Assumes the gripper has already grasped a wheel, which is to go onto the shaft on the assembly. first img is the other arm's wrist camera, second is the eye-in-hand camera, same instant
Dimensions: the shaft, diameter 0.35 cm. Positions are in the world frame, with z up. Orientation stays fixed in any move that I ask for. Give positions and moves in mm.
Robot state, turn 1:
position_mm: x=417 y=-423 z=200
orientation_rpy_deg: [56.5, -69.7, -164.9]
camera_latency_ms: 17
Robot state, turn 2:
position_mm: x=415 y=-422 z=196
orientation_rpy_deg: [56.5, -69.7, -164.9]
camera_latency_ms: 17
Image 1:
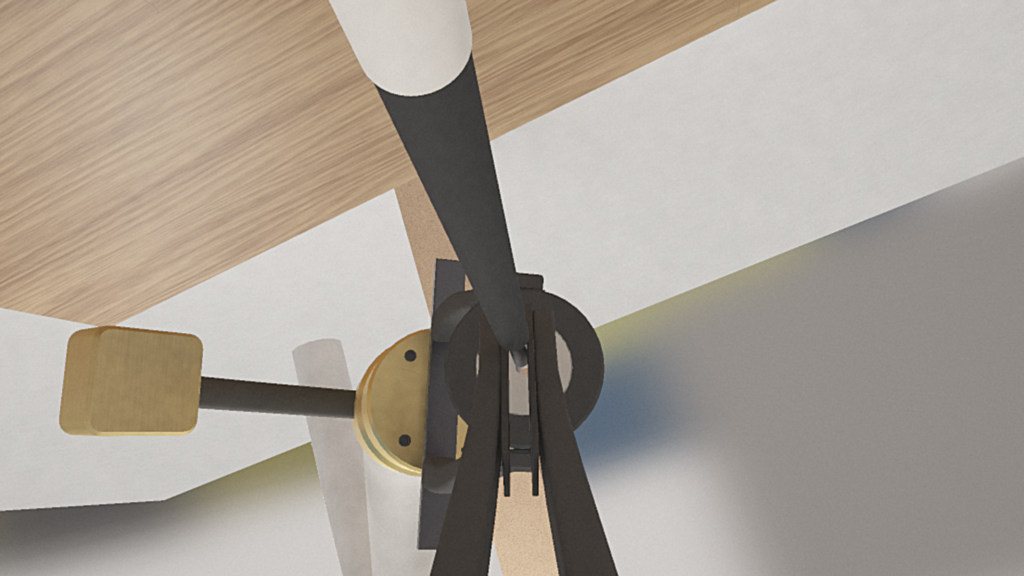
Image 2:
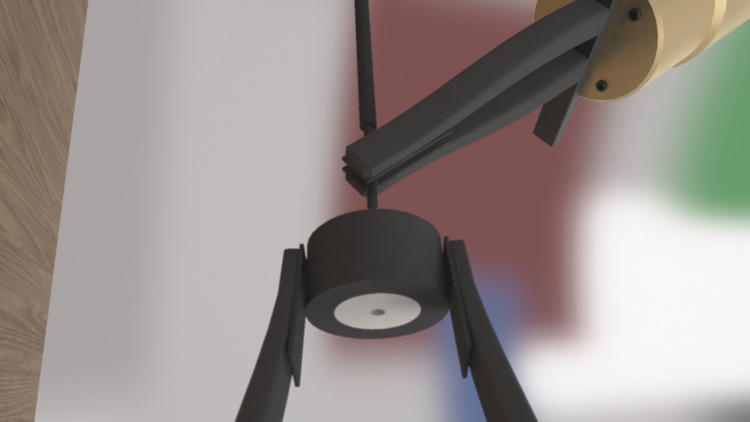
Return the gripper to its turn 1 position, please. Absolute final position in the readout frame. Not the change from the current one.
x=417 y=-423 z=200
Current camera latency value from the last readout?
17 ms
